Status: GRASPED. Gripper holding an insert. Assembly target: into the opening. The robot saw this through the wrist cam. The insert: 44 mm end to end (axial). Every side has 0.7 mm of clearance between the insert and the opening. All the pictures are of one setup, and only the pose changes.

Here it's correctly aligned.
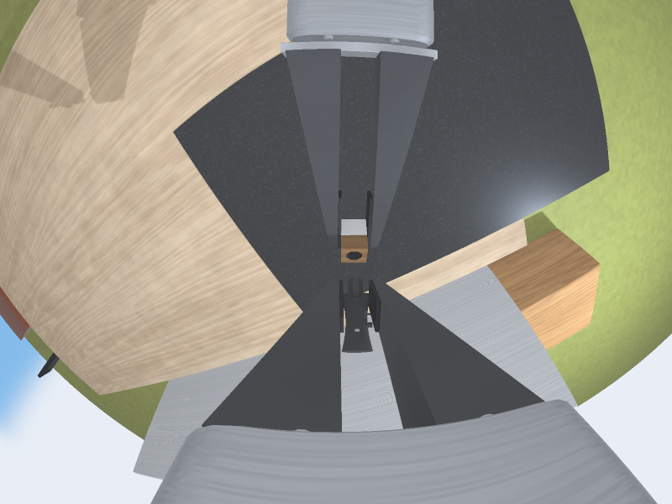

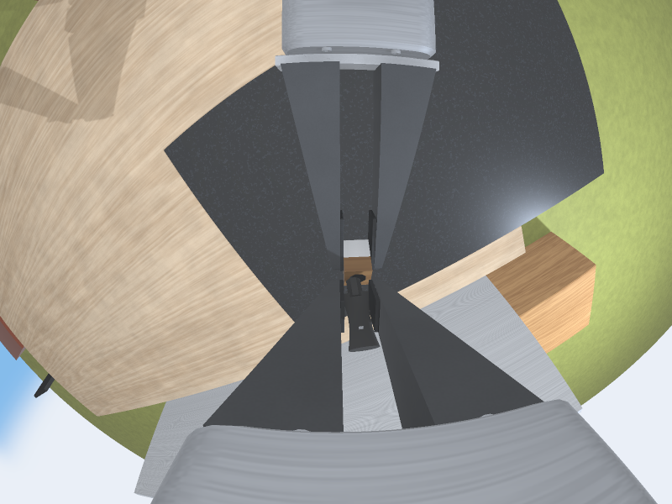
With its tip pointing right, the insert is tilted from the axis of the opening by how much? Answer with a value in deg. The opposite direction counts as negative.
-4

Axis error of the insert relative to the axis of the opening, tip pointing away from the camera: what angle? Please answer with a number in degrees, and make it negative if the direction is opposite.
3

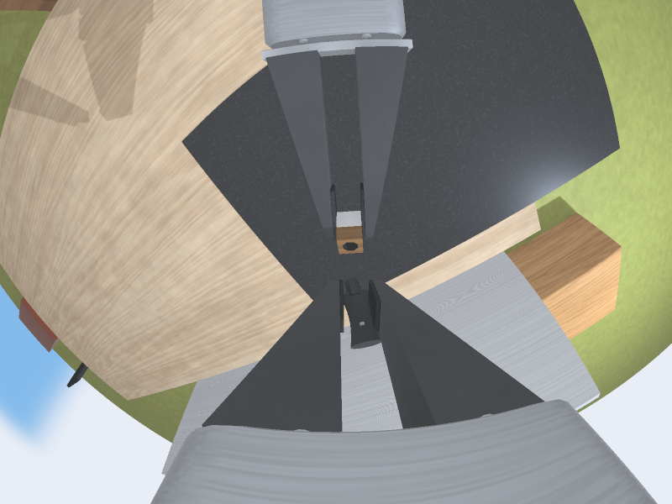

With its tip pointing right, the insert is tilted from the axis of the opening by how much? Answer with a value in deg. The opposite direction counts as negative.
-9

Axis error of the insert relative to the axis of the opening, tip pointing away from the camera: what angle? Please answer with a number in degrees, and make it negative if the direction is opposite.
14

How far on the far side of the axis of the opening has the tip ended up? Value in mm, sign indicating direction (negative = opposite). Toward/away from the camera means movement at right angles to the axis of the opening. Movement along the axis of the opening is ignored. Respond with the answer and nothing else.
0.4

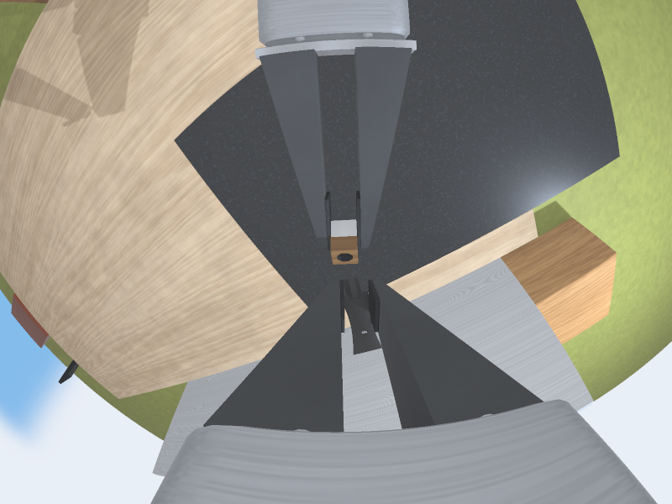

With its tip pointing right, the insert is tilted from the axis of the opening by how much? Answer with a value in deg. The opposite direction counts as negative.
-12

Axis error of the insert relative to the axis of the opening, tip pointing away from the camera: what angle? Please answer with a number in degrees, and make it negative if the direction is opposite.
-11

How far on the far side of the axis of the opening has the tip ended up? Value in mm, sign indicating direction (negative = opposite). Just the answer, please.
-0.2

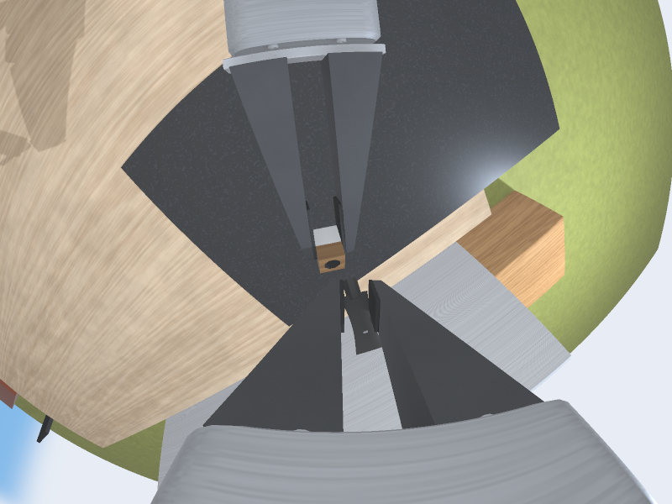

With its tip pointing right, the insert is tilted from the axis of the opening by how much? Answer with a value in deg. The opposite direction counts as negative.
-1

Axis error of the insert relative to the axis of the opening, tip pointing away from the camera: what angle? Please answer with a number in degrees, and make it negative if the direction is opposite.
-12

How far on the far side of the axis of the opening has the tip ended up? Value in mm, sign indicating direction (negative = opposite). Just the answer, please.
-1.8

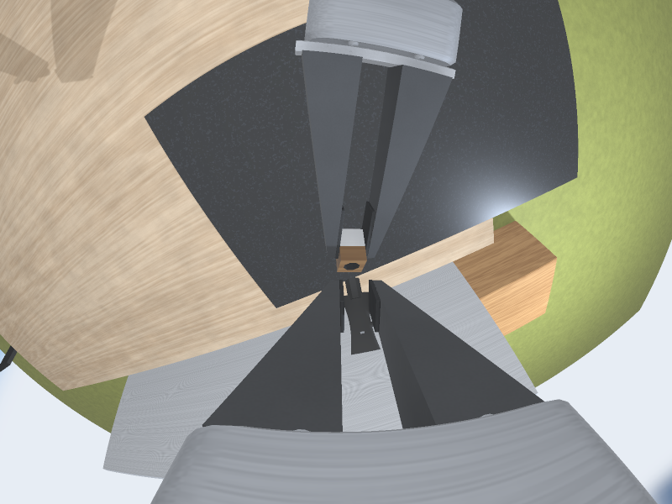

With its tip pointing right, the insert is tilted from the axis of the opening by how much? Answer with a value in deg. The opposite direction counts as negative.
-5

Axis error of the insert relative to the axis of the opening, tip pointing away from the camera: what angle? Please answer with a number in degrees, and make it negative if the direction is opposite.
-6

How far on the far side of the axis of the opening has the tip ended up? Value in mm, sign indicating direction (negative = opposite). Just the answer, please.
-7.0

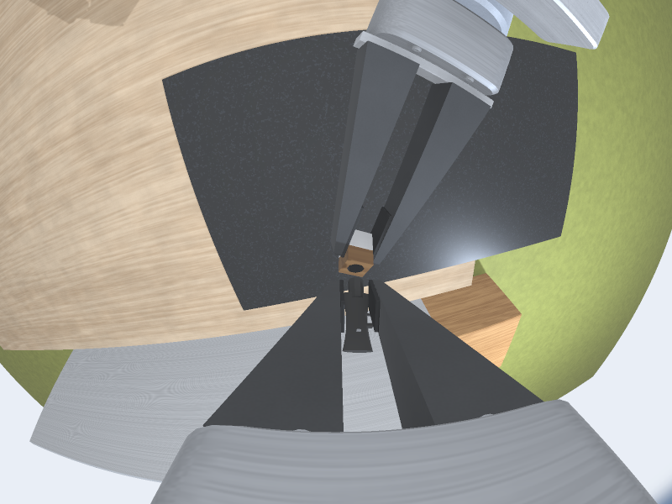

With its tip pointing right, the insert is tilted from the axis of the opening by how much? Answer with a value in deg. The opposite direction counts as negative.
-2

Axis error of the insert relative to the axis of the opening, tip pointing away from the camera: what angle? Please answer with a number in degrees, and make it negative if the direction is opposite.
-1

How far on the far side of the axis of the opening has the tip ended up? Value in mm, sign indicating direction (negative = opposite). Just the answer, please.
1.7

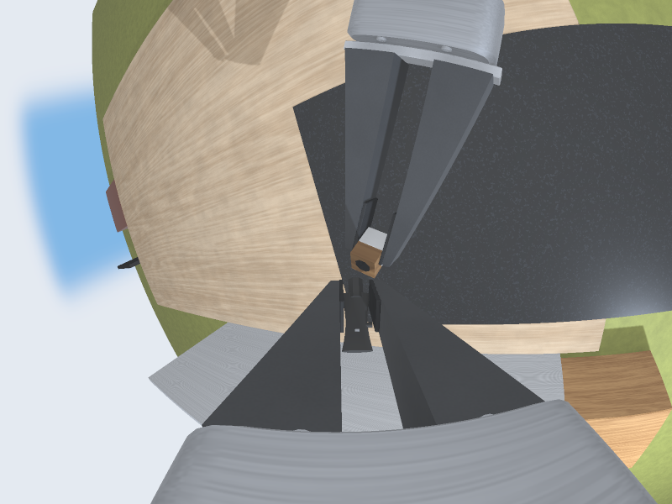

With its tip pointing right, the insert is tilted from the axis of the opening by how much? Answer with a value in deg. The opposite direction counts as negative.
-31

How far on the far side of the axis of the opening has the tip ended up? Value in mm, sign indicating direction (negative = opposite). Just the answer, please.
3.4
